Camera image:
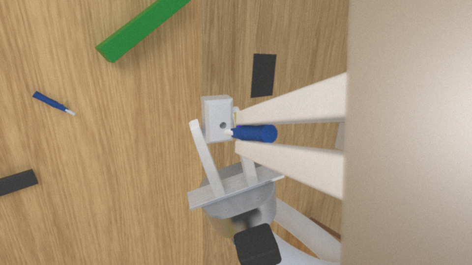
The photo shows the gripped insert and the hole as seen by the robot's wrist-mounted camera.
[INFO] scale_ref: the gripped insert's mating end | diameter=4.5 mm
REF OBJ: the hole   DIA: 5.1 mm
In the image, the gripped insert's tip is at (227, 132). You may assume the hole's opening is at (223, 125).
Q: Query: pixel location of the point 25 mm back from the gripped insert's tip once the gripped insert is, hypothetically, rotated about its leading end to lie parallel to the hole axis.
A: (239, 147)
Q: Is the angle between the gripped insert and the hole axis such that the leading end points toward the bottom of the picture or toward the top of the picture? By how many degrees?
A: 19 degrees down
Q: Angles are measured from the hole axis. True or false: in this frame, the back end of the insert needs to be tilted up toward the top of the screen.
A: False
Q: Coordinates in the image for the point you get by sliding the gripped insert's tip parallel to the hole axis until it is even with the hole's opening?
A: (222, 126)
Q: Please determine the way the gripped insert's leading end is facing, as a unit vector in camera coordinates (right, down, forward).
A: [-0.41, -0.02, 0.91]
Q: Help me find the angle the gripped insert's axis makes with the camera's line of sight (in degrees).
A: 24
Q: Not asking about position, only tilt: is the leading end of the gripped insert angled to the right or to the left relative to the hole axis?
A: Left
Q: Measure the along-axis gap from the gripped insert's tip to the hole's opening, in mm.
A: 11.1
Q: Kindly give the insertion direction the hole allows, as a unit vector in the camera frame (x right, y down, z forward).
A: [-0.30, -0.35, 0.89]
